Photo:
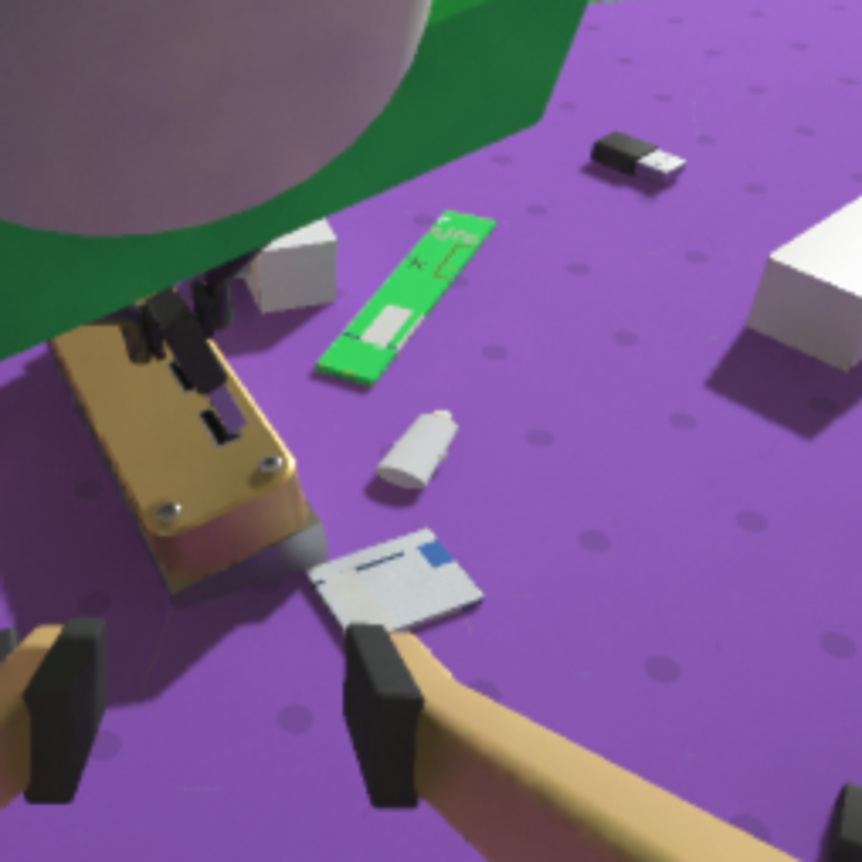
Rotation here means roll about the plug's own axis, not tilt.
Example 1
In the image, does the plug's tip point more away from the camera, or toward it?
Away

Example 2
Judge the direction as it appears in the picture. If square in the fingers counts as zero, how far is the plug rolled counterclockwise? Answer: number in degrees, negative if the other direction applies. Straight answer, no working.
-1
